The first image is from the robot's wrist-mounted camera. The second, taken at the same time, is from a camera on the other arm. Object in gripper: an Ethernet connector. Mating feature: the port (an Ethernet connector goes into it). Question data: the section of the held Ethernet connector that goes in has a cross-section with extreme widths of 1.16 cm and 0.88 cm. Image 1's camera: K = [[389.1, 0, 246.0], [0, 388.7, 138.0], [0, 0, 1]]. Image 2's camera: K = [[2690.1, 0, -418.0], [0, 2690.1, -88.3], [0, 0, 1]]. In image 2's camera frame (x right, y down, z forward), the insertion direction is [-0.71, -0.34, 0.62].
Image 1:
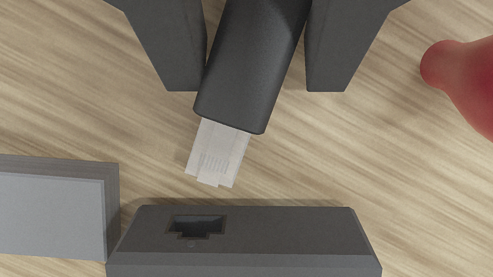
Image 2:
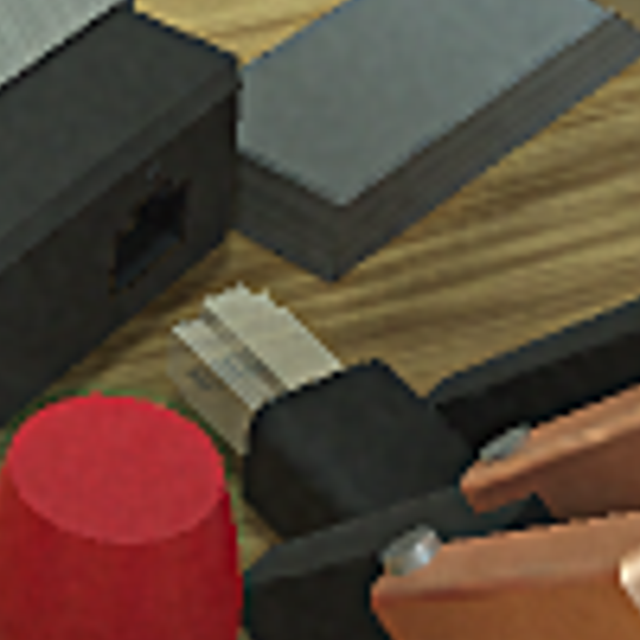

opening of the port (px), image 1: x=196, y=223
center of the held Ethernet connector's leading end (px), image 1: x=209, y=176
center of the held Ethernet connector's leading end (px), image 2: x=214, y=332
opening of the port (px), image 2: x=149, y=239
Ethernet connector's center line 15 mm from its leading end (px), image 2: x=309, y=426
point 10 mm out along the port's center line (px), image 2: x=232, y=281
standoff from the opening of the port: 10 mm
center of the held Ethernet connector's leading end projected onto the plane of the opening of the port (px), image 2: x=131, y=290
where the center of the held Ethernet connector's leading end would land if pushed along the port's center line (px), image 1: x=210, y=213
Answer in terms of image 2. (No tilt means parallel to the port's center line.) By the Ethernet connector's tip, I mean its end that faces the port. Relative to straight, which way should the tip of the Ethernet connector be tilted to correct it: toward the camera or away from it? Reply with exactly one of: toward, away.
toward
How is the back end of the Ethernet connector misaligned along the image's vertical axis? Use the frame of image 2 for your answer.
Tilted down
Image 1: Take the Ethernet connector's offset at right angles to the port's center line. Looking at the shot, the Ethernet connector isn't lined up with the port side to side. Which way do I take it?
Left
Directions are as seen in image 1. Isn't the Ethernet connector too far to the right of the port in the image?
Yes
